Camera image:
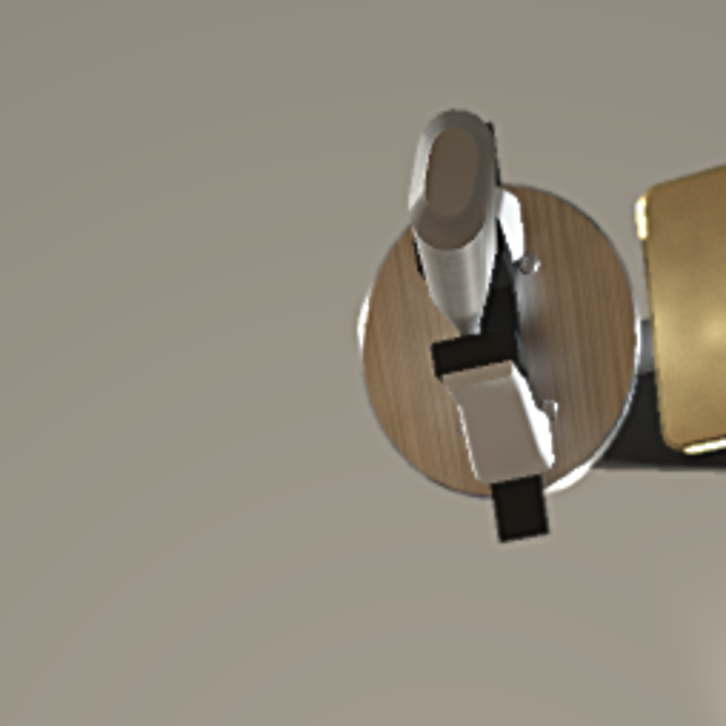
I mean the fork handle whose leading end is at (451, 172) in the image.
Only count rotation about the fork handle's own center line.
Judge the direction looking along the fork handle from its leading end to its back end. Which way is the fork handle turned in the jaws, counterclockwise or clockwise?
Clockwise

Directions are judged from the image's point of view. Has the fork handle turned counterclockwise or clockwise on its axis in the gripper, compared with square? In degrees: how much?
Clockwise, 22°
